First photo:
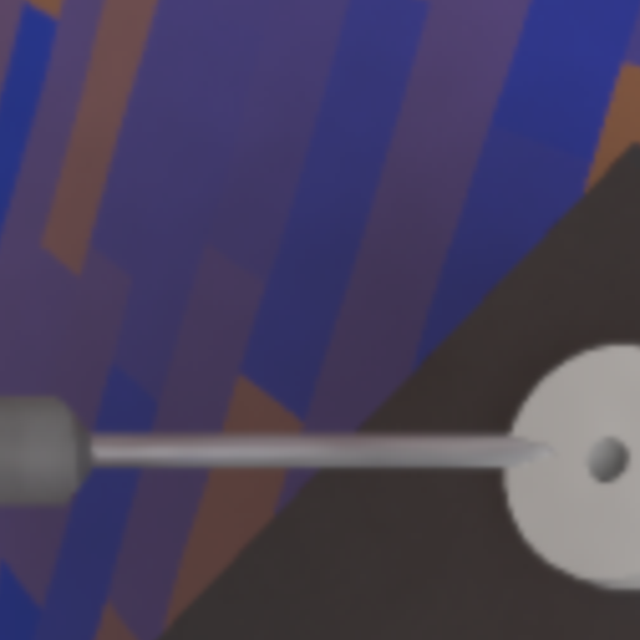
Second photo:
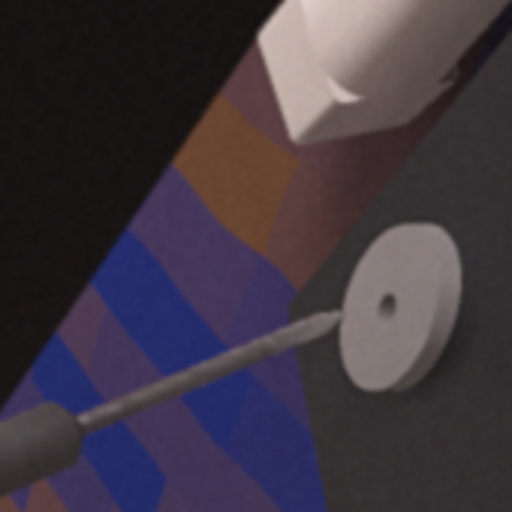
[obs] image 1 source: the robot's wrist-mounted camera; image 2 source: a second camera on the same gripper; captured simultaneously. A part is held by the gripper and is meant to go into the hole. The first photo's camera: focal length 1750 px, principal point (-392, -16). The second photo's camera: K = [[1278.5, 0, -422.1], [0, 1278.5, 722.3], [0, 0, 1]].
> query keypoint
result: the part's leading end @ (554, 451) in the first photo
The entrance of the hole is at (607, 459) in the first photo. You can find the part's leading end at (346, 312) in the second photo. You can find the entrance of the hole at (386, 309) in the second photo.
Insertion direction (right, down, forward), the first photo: [0.87, 0.41, 0.29]
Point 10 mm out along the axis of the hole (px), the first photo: (483, 401)
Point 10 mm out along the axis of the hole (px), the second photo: (272, 307)
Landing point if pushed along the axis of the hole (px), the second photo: (391, 313)

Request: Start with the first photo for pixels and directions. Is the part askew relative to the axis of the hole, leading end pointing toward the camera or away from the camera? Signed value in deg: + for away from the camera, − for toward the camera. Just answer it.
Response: -11
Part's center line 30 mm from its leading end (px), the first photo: (49, 450)
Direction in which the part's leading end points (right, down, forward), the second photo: [0.91, -0.40, 0.14]
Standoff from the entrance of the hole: 3.9 mm

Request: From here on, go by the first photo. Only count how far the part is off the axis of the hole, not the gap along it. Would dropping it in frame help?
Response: No

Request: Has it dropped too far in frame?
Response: Yes
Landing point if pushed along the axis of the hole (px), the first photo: (602, 473)
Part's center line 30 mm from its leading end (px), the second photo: (53, 437)

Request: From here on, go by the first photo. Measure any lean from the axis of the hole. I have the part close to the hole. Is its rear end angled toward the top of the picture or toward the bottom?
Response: Bottom

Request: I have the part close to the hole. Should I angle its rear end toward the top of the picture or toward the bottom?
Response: Top

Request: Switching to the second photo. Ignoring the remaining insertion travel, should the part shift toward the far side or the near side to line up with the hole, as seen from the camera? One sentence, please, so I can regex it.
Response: It should shift toward the far side.

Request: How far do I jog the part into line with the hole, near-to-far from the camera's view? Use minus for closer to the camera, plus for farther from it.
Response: +0.8 mm
